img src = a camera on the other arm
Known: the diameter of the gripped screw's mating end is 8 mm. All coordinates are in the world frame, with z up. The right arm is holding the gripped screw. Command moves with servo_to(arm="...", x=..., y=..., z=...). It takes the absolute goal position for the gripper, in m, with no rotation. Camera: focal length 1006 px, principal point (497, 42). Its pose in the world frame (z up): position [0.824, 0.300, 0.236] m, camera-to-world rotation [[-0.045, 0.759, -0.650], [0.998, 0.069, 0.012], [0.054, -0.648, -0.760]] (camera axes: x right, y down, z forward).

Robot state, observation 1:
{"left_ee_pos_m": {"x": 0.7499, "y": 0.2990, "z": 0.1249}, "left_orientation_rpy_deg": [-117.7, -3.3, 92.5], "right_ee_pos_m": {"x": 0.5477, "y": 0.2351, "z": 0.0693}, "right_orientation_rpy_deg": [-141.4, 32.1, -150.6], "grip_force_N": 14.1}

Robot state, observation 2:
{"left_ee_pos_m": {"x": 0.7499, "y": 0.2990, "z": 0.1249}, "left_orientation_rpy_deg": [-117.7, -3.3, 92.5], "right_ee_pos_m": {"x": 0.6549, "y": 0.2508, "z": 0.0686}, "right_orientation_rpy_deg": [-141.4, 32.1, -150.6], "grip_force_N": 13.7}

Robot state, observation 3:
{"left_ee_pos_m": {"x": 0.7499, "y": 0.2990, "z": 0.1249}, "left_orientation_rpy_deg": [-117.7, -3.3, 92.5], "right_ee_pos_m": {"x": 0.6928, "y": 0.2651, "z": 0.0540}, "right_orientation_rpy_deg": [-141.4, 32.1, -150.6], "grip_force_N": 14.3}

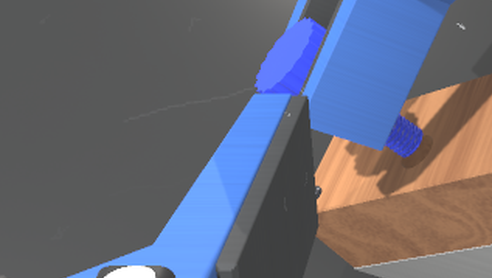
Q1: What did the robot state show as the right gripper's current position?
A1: {"x": 0.6928, "y": 0.2651, "z": 0.0540}
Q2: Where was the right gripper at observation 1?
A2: {"x": 0.5477, "y": 0.2351, "z": 0.0693}
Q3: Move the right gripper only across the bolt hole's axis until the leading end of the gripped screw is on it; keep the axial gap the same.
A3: servo_to(arm="right", x=0.6957, y=0.2662, z=0.0556)
